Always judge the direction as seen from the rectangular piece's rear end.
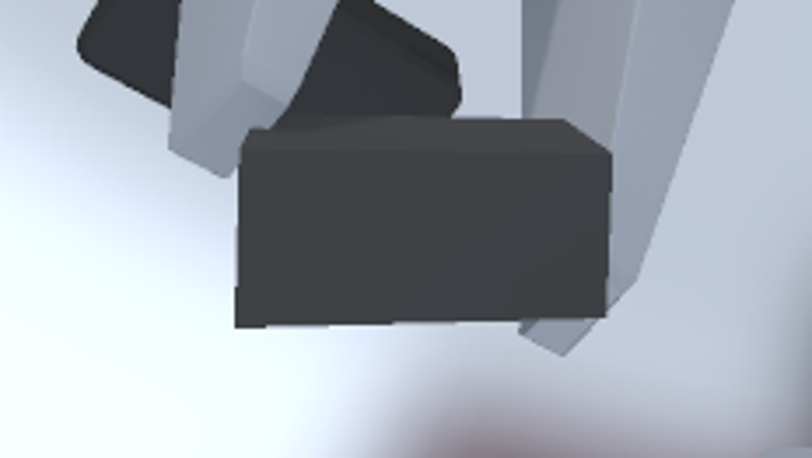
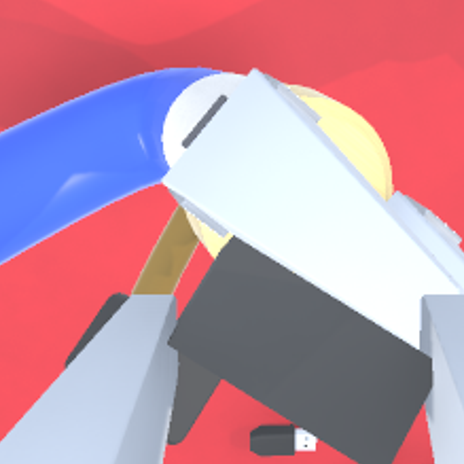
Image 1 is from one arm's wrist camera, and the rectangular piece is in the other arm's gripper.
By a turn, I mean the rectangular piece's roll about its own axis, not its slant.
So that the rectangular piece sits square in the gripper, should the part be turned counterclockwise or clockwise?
Counterclockwise
